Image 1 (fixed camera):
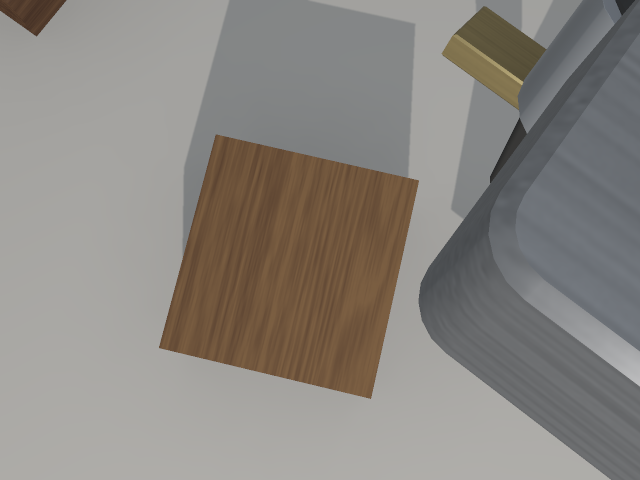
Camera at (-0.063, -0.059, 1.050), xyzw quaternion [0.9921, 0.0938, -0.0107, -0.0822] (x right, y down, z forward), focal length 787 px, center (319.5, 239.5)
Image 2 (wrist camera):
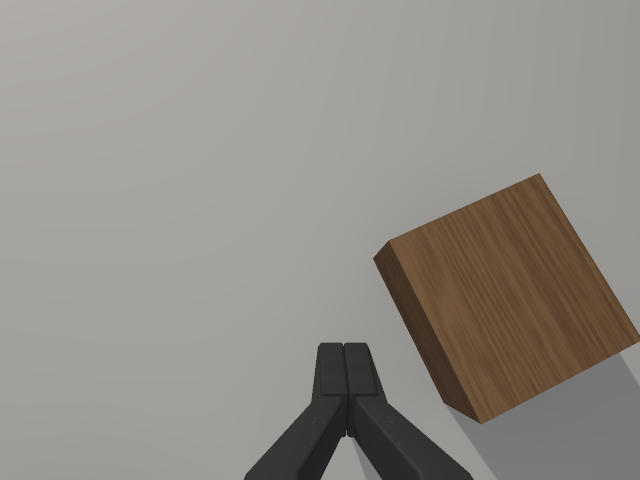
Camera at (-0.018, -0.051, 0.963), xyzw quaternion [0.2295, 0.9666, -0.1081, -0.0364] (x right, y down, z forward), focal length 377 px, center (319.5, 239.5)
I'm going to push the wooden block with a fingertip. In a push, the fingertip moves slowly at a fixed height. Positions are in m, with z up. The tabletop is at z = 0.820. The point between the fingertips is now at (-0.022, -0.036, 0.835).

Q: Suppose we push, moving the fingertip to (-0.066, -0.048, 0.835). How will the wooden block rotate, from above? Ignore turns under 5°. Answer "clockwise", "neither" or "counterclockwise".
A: clockwise
